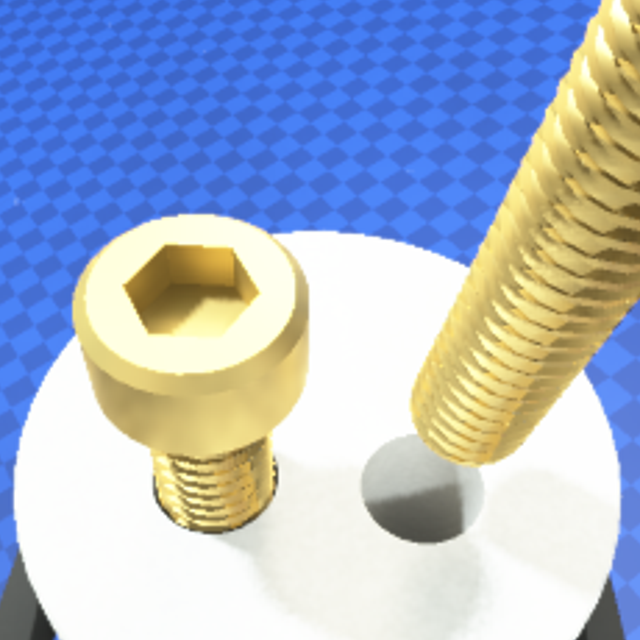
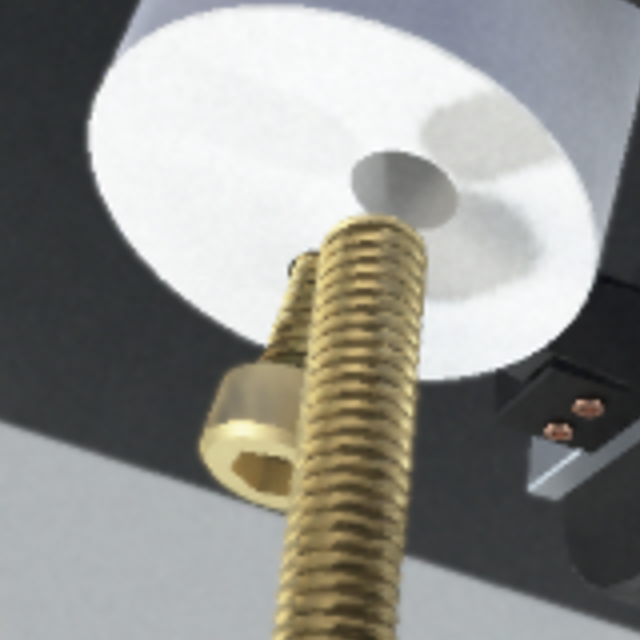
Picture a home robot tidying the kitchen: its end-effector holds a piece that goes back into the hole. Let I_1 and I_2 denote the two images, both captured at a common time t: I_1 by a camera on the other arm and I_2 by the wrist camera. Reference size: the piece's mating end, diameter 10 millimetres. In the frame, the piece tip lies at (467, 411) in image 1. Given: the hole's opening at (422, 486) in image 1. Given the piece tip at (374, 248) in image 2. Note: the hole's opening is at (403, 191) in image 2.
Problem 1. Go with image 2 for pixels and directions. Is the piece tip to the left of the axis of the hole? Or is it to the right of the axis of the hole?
left
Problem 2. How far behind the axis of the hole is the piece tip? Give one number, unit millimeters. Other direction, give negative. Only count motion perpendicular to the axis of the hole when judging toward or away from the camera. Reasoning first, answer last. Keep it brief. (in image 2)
Image 2: leading end at (374, 248), hole at (403, 191)
Image 1: leading end at (467, 411), hole at (422, 486)
Let g be the gap along the axis, d the offset away from image 2's camera, and s the offset to the right in image 2
s ≈ -0.9 mm
In image 2 it looks 5.5 mm out along the axis: 0.76 g + 0.65 d = 5.5
In image 1 it looks 2.2 mm across the axis (right is positive): -0.91 d + 0.41 s = 2.2
Solving: g = 9.7 mm, d = -2.8 mm
Final answer: -2.8
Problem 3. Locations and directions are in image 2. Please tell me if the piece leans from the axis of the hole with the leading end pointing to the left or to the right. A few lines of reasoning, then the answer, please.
Leading end at (374, 248)
30 mm back along its center line: (345, 528)
If it were straight, that would be at (282, 528)
The difference has a component of 59.8 px to the right
At about 12.21 px/mm, that's 59.8 / 12.21 = 4.9 mm
Its rear end leans asin(4.9 / 30) = 9° that way, so its leading end points to the left
Final answer: left
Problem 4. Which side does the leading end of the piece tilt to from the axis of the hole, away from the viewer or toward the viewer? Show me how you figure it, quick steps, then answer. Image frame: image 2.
If it were straight, the piece would be seen about 52° from end-on
It's seen about 48° from end-on
Its rear end leans 52 - 48 = 4° toward the viewer, so its leading end points away from the viewer
Final answer: away
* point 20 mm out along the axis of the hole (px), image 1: (454, 345)
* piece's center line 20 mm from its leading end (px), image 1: (555, 275)
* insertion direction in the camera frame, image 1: [-0.06, 0.59, 0.80]
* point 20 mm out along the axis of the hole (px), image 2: (349, 358)
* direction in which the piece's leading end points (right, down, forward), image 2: [0.08, -0.88, 0.47]
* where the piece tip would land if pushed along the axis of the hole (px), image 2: (400, 169)
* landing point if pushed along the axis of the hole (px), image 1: (451, 472)
